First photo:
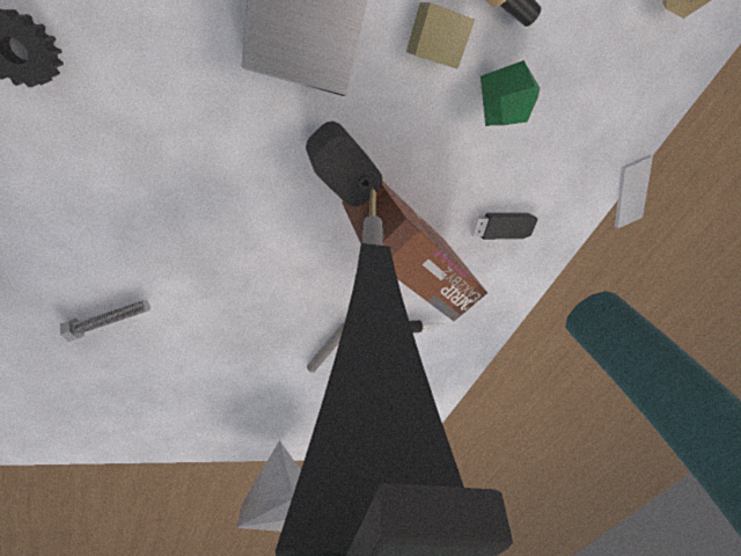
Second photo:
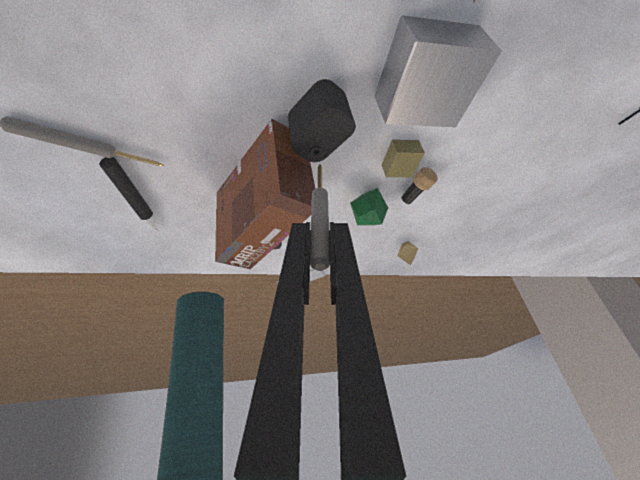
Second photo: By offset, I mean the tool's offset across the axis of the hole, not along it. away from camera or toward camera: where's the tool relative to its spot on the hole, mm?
away from camera, 1.4 mm
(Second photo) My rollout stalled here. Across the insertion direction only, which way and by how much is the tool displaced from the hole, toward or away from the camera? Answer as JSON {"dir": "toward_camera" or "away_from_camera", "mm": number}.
{"dir": "away_from_camera", "mm": 1.4}
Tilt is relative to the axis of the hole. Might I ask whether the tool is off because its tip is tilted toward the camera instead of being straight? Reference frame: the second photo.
No
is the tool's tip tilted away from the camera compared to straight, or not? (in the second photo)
yes
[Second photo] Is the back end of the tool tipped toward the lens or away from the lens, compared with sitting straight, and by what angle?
Toward the lens, 15.0°
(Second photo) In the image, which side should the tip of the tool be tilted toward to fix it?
Left
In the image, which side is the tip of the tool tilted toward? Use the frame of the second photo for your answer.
Right
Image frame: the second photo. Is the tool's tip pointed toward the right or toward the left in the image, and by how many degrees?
Toward the right, 6.3°
